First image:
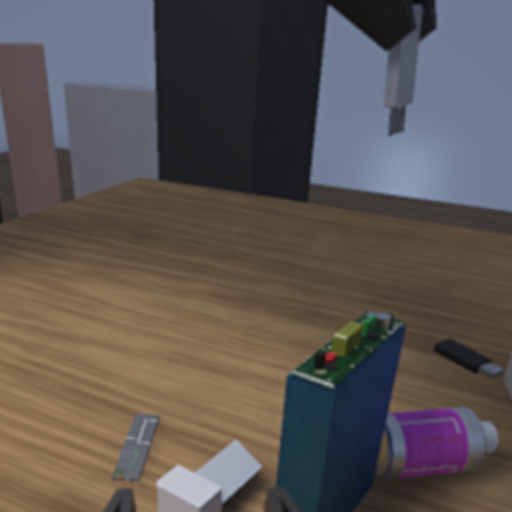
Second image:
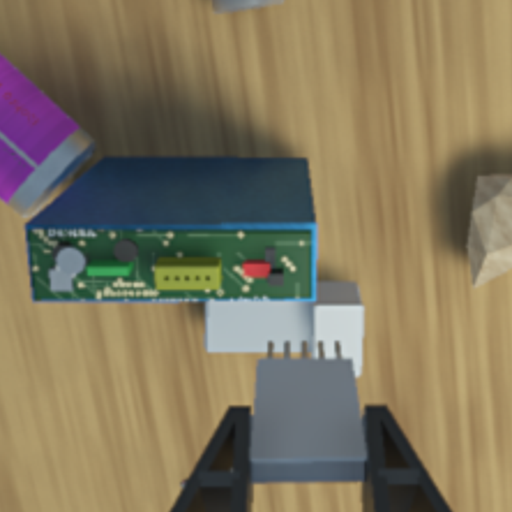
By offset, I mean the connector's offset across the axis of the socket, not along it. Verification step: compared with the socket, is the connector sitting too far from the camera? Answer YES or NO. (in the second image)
NO
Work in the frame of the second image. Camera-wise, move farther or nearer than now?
Farther
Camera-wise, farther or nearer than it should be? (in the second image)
Nearer
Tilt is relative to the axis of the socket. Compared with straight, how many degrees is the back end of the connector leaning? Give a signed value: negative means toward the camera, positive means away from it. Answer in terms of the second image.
+5°
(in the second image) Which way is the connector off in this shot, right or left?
It's off to the right.
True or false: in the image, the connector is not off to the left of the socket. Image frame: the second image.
True
